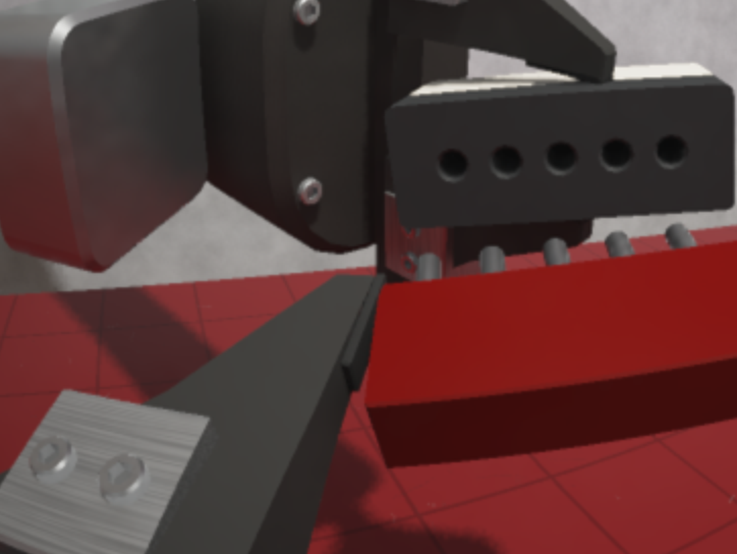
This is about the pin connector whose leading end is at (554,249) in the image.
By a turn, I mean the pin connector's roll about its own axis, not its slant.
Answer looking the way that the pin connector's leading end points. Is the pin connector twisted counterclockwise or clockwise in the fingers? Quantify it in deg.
3° counterclockwise
